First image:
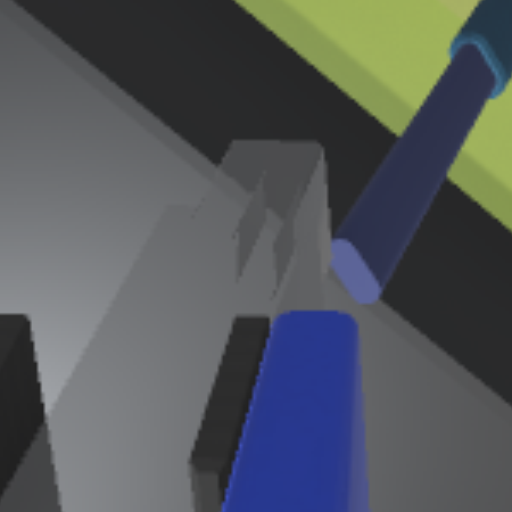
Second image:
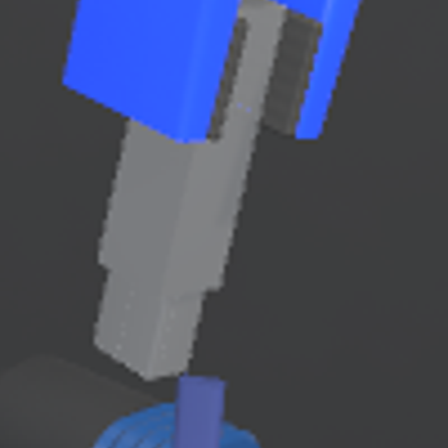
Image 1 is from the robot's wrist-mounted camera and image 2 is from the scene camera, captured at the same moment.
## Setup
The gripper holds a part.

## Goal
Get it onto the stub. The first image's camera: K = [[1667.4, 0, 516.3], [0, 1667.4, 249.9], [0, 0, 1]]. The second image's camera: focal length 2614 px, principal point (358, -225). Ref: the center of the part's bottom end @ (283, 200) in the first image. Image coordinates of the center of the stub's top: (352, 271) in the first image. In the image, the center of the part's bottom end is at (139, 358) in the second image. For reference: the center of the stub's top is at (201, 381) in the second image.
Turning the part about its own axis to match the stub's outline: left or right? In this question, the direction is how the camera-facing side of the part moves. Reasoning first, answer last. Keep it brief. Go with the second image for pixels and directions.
Across its leading end, its midline runs from (111, 340) to (167, 377)
Matched to the stub, that would run from (99, 346) to (179, 370)
So it's rolled about 32° left
Answer: right

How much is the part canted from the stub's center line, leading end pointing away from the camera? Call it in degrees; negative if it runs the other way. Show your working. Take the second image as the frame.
Leading end at (139, 358)
20 mm back along its center line: (173, 208)
If it were straight, that would be at (151, 202)
The difference has a component of 2.9 px towards the camera
At about 2.54 px/mm, that's 2.9 / 2.54 = 1.1 mm
Its rear end leans asin(1.1 / 20) = 3° that way, so its leading end points away from the camera
Answer: 3

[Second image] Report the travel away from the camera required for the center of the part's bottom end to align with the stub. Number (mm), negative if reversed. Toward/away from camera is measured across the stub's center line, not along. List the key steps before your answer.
The second image: leading end at (139, 358), stub at (201, 381)
The first image: leading end at (283, 200), stub at (352, 271)
Let g be the gap along the axis, d the offset away from the second image's camera, and s the offset to the right in the second image
s ≈ -7.9 mm
In the second image it looks 2.1 mm out along the axis: 0.93 g + 0.36 d = 2.1
In the first image it looks -2.0 mm out along the axis: 0.46 g - 0.85 d + 0.24 s = -2.0
Solving: g = 1.8 mm, d = 1.1 mm
Answer: -1.1

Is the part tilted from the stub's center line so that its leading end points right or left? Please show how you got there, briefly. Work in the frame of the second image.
Leading end at (139, 358)
20 mm back along its center line: (173, 208)
If it were straight, that would be at (151, 202)
The difference has a component of 22.5 px right
At about 8.21 px/mm, that's 22.5 / 8.21 = 2.7 mm
Its rear end leans asin(2.7 / 20) = 8° that way, so its leading end points left
Answer: left

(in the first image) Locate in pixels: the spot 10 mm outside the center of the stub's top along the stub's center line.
(320, 326)

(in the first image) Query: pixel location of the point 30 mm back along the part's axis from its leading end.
(177, 439)

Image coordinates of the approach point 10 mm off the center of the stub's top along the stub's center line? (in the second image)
(208, 303)

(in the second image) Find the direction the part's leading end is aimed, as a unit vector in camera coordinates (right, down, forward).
[-0.23, 0.96, 0.19]

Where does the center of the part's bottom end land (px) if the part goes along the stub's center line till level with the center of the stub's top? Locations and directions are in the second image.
(137, 373)

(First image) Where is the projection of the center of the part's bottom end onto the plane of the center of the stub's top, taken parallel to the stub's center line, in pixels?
(290, 191)

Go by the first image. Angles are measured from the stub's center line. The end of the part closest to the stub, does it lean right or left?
It leans left.

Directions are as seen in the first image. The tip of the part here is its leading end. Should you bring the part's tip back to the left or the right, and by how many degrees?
The right, 3°
